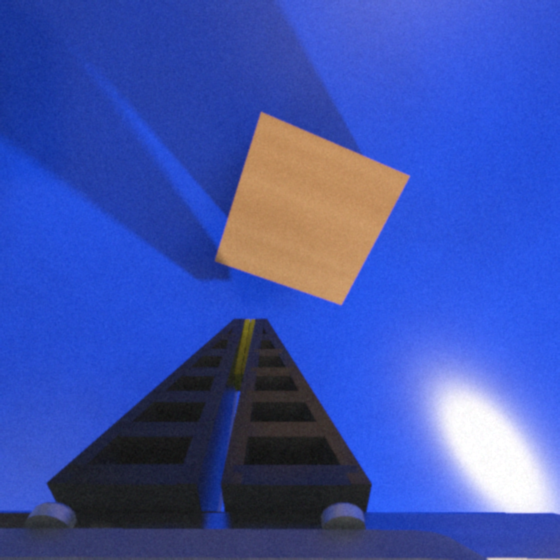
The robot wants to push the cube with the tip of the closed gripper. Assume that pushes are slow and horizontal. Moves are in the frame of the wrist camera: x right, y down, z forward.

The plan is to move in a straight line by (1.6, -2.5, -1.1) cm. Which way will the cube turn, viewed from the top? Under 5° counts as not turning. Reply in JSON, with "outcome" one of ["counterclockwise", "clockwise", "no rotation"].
{"outcome": "counterclockwise"}

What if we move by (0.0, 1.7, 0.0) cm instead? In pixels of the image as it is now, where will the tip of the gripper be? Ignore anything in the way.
(250, 380)

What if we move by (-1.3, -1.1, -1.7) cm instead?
(194, 292)
